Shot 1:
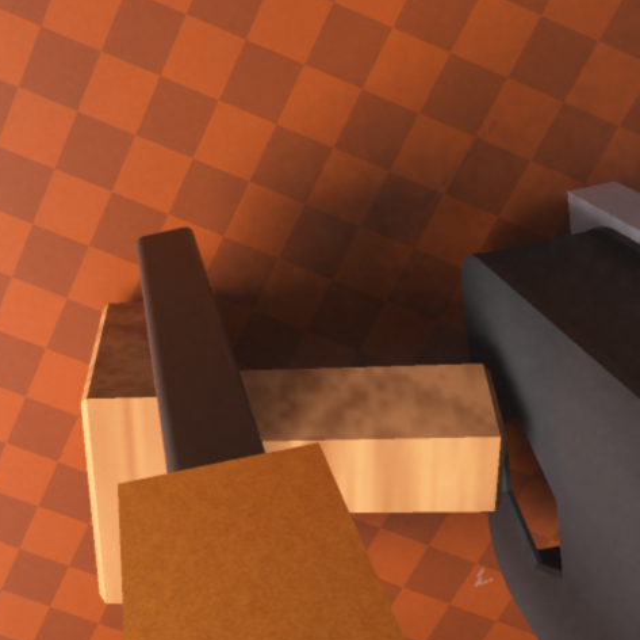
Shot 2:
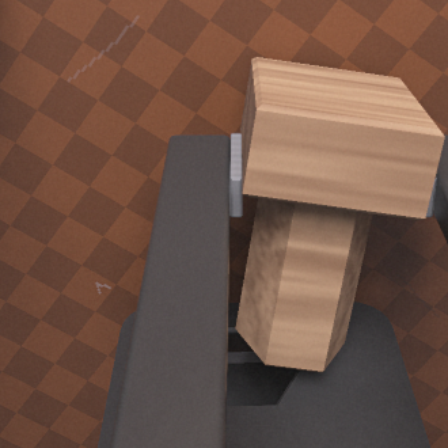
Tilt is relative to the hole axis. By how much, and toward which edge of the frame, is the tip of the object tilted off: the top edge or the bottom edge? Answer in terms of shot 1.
10° toward the bottom edge
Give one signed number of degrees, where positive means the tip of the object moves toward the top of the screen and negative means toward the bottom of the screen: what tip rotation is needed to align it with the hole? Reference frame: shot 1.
10
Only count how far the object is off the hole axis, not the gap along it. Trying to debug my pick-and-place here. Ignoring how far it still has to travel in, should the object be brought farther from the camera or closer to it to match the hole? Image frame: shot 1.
Farther
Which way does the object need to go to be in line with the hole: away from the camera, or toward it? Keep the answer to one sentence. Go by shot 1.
It needs to go away from the camera.
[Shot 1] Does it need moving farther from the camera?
Yes.
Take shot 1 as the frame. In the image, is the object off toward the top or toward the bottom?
Top
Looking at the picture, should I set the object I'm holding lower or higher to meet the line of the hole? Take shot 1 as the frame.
lower
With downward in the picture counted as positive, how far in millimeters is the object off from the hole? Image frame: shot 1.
-10.0 mm
